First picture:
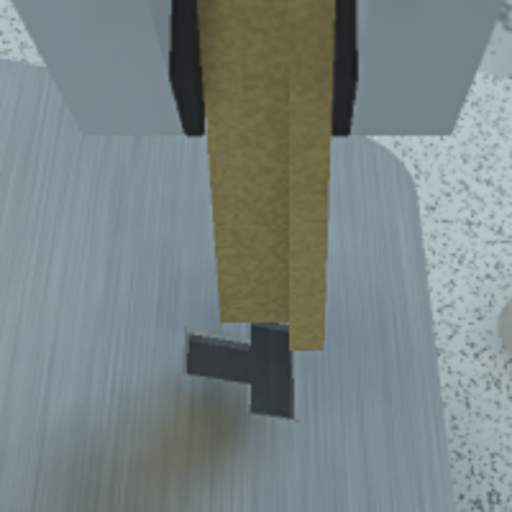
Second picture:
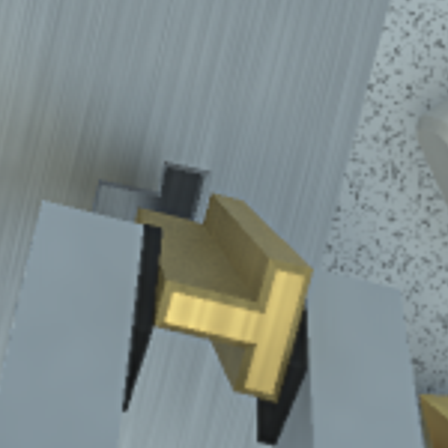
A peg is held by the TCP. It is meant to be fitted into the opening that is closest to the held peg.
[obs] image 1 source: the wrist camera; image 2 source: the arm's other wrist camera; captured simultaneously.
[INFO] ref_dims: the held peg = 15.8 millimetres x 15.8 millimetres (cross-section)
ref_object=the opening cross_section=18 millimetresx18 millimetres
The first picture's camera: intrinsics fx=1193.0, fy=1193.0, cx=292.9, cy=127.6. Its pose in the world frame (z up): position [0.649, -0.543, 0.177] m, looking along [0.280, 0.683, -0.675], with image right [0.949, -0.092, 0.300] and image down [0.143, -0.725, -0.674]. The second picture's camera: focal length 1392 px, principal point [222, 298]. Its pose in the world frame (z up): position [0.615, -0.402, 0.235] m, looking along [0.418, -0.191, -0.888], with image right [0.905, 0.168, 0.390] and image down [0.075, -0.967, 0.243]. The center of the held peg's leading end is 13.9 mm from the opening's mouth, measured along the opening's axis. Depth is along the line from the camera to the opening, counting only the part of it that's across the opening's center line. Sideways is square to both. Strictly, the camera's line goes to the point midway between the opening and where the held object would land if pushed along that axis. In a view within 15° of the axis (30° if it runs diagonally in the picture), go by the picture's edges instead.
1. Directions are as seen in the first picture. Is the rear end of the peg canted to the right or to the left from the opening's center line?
left
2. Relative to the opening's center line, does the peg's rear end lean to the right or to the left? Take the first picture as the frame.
left
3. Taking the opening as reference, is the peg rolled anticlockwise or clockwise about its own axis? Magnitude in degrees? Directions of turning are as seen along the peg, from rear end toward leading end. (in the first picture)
clockwise, 1 degree
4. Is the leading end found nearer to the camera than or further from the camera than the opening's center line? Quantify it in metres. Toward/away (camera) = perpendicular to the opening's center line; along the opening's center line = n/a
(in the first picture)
further, 0.0003 m
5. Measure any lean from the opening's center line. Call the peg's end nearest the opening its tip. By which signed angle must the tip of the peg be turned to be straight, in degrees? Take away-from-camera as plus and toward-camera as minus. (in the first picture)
-6°
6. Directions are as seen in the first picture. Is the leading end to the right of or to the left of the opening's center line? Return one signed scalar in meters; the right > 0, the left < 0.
0.0008
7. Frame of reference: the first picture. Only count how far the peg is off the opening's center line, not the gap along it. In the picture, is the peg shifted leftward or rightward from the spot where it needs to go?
It's shifted rightward.
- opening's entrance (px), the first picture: [242, 359]
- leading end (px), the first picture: [272, 311]
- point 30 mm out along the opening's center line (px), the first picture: [298, 247]
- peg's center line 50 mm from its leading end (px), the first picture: [267, 74]
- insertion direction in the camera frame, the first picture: [-0.30, 0.67, 0.68]
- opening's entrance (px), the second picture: [147, 217]
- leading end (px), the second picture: [181, 235]
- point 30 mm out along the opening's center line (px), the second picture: [215, 256]
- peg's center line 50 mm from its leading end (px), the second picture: [212, 290]
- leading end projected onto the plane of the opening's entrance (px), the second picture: [151, 218]
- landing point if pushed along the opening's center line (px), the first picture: [247, 359]
